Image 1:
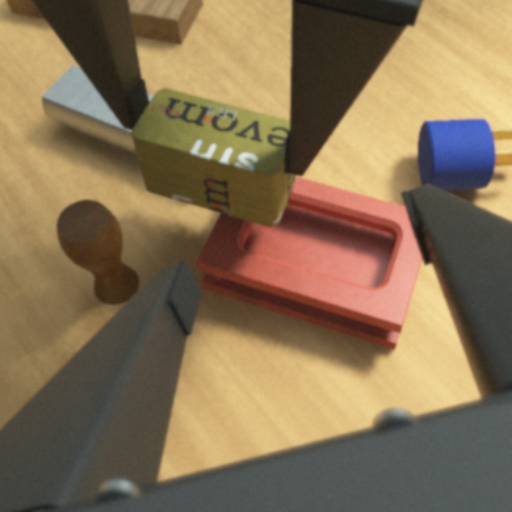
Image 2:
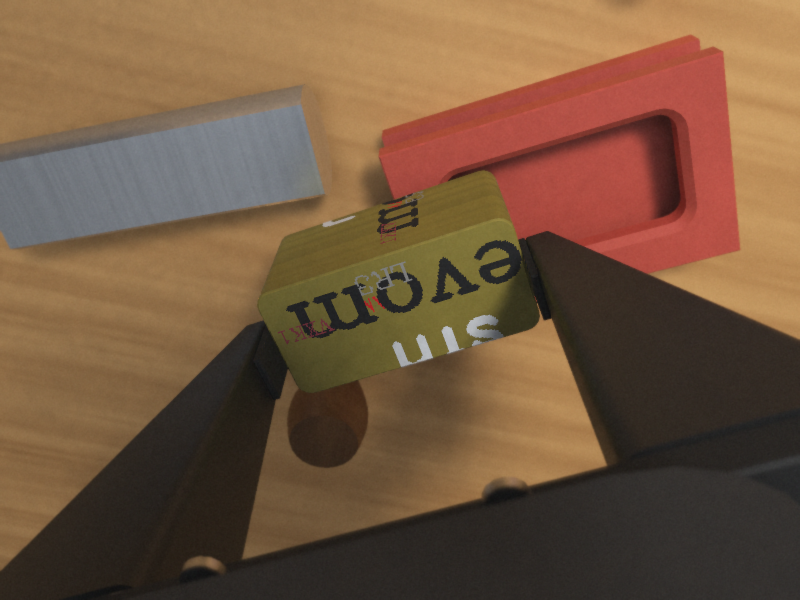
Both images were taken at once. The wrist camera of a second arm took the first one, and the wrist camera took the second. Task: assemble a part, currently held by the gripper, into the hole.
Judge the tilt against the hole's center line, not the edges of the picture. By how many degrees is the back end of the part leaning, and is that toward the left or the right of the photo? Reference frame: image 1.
3°, toward the right.
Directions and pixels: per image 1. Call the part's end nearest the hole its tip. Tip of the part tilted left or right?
Left
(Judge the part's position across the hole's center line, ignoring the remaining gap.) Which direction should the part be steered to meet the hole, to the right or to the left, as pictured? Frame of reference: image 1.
It should be steered to the right.
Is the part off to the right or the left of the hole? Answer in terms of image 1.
It's off to the left.
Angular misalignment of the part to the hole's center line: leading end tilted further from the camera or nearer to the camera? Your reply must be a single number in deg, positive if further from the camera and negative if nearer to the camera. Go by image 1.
-1
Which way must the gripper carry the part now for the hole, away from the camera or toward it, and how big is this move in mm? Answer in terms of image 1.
Toward the camera, 21.0 mm.
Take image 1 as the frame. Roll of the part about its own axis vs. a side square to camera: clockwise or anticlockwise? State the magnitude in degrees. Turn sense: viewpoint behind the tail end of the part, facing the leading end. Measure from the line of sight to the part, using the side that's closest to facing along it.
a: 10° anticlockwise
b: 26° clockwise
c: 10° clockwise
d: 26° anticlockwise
b
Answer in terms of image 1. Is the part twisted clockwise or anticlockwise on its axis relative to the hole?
Anticlockwise
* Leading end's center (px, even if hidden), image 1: (221, 184)
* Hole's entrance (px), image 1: (320, 236)
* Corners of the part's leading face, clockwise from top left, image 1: (171, 143), (296, 178), (275, 228), (144, 190)
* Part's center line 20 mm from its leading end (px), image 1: (217, 150)
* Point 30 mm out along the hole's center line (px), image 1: (322, 190)
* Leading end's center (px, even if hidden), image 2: (399, 251)
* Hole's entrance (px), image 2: (566, 201)
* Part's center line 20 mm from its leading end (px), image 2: (399, 287)
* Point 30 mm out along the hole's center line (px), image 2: (592, 255)
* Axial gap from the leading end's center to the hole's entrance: 10.2 mm
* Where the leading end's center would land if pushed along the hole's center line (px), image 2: (400, 233)
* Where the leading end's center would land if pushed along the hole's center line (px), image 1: (223, 199)
